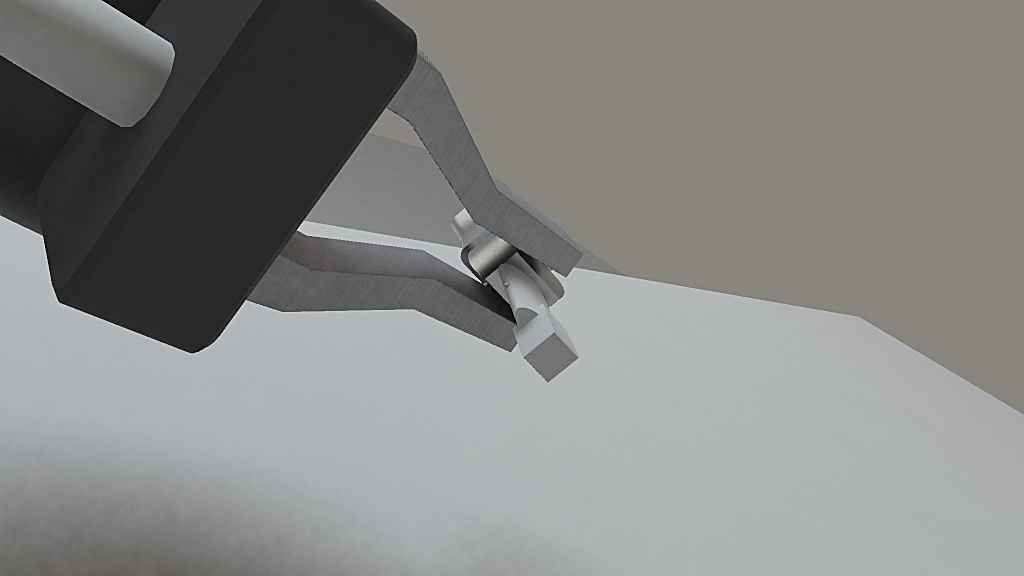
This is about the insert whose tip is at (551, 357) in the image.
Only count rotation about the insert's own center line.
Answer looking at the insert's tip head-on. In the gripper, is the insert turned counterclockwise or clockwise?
clockwise

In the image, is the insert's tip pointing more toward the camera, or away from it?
toward
